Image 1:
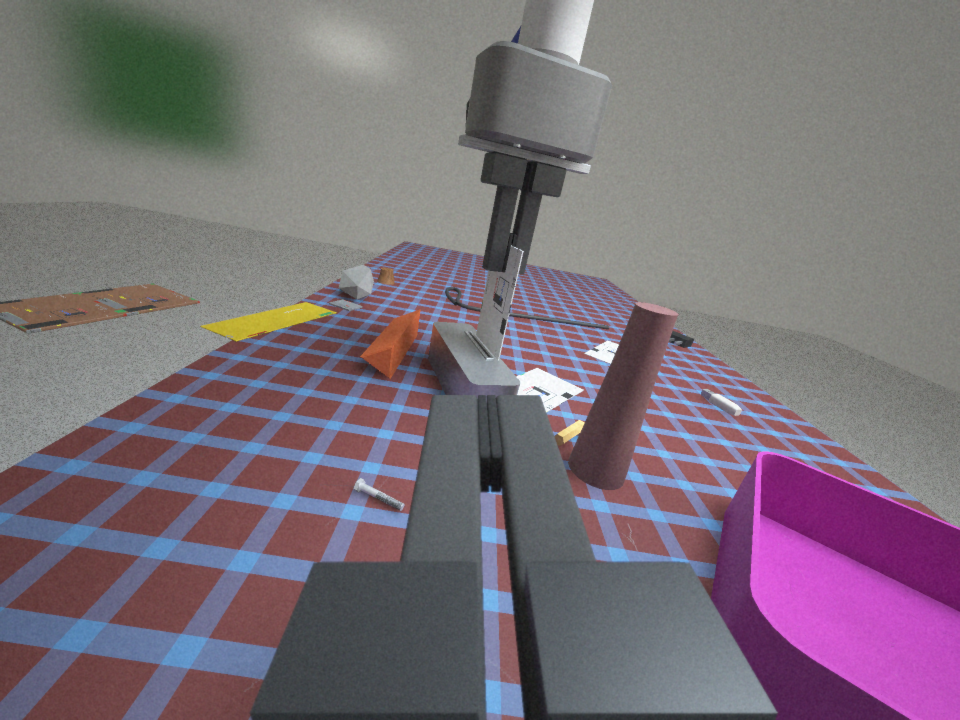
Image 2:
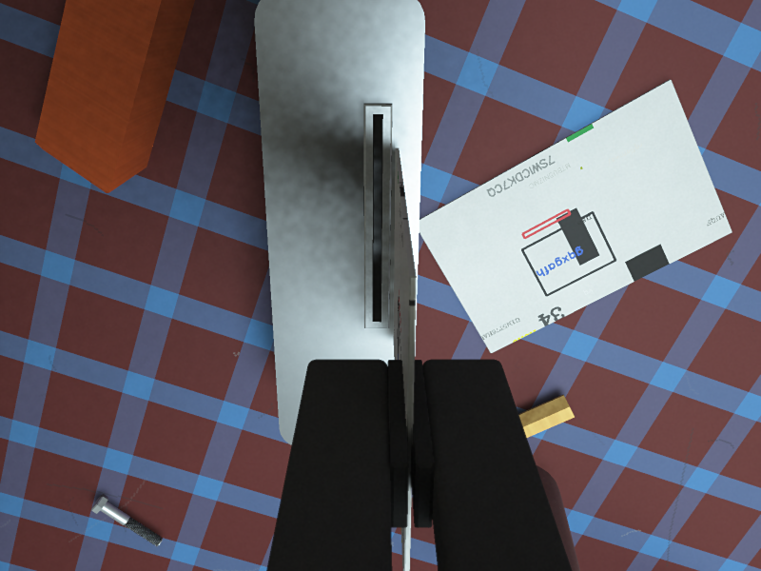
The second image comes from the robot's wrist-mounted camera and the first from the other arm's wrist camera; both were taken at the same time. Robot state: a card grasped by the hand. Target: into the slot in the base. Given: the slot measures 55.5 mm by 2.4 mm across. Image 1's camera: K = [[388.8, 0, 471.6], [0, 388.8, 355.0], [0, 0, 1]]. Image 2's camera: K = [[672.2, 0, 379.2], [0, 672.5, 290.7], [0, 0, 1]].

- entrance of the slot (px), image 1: (478, 343)
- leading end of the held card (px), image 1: (486, 346)
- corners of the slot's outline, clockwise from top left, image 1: (467, 331), (470, 331), (491, 357), (488, 357)
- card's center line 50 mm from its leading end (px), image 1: (498, 289)
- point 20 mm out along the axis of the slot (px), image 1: (482, 321)
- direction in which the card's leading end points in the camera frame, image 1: [-0.18, 0.91, 0.38]
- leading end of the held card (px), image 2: (396, 251)
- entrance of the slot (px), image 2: (377, 224)
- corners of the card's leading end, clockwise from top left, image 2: (395, 153), (398, 153), (396, 338), (393, 338)
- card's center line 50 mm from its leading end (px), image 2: (401, 337)
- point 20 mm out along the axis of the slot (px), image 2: (377, 250)
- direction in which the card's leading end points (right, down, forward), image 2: [0.00, -0.39, 0.92]
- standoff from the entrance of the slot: 0.1 mm
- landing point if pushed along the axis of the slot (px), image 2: (396, 251)
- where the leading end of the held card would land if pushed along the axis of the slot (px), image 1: (486, 347)

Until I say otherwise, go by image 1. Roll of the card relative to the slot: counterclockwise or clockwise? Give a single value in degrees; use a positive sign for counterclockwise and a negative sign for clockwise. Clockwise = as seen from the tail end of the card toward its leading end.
0

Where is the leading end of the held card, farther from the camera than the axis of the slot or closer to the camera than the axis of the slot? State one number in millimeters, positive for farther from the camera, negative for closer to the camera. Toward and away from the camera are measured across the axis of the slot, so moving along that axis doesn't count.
-4.7

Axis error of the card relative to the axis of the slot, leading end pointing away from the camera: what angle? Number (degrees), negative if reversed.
0

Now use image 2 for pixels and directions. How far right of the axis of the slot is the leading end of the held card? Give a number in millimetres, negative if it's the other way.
4.6
